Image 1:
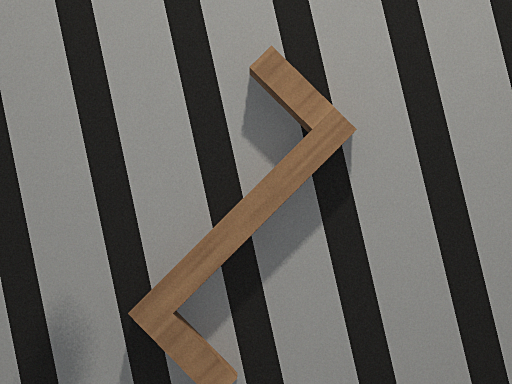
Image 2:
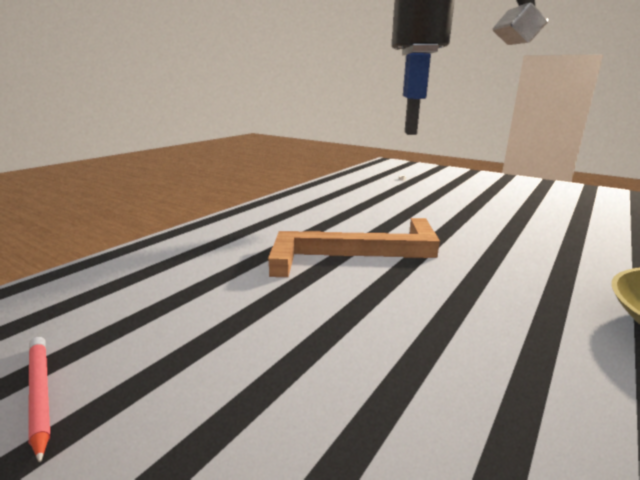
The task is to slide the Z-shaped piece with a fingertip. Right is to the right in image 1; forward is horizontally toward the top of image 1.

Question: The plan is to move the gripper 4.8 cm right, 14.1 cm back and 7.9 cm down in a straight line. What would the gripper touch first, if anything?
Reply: The Z-shaped piece
